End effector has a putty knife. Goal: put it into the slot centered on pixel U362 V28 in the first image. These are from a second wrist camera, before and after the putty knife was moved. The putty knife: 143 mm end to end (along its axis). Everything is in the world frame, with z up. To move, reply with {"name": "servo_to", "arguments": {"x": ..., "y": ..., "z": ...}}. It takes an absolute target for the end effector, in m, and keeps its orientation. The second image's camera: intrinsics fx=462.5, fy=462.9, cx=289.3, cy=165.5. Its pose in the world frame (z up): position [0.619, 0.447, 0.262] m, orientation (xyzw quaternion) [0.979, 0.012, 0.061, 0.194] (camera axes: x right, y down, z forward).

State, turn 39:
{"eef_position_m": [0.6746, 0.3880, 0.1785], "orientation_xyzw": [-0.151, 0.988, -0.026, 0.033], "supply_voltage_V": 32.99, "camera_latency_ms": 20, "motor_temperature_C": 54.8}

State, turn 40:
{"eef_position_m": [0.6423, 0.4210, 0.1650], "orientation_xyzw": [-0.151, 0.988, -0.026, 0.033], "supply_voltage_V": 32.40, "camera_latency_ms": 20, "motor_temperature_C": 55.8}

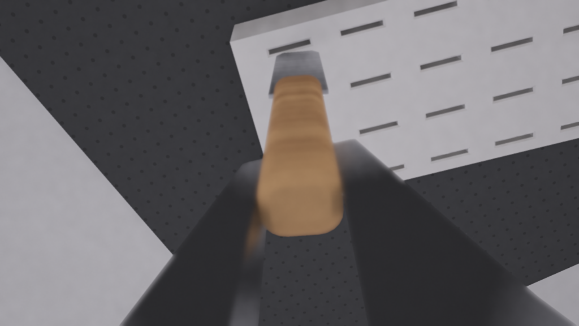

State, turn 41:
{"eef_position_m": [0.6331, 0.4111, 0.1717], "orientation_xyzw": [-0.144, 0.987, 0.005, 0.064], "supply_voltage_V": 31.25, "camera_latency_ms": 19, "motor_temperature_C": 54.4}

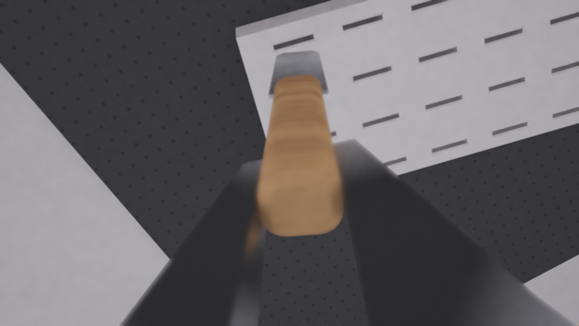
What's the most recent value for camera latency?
19 ms
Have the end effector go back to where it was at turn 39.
{"name": "servo_to", "arguments": {"x": 0.6746, "y": 0.3880, "z": 0.1785}}
